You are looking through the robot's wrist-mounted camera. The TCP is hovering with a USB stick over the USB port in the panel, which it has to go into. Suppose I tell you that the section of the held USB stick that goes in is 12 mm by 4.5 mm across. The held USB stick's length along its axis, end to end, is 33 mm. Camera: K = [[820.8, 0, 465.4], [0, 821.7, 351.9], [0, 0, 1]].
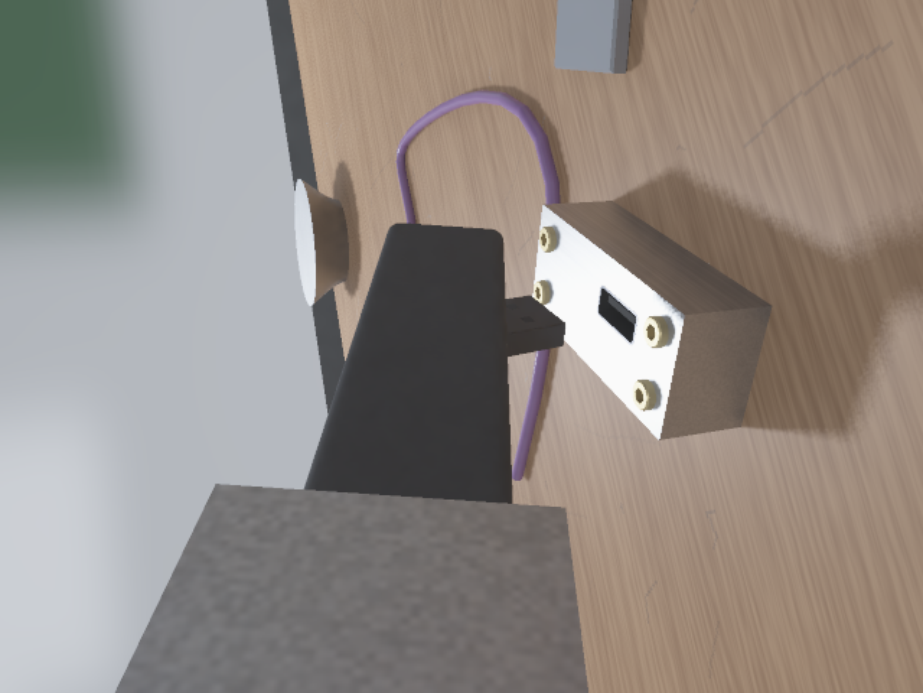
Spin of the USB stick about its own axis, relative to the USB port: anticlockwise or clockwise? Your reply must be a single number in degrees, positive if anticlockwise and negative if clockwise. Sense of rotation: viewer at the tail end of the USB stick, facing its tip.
0
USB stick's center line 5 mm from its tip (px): (522, 324)
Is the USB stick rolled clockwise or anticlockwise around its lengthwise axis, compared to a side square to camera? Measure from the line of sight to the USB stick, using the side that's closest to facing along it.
clockwise
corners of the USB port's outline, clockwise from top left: (601, 286), (637, 316), (632, 344), (597, 312)
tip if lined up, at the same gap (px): (552, 321)
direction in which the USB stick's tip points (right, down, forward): [0.90, -0.17, 0.41]
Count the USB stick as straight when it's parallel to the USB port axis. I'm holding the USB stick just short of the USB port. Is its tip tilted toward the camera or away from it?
Away from the camera.
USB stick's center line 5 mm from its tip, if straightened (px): (520, 322)
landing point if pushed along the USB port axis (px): (611, 313)
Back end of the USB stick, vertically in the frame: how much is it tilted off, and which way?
4°, down
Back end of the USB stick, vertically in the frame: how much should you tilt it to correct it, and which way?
4°, up
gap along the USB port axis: 12.4 mm
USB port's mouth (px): (616, 314)
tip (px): (547, 319)
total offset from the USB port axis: 1.9 mm
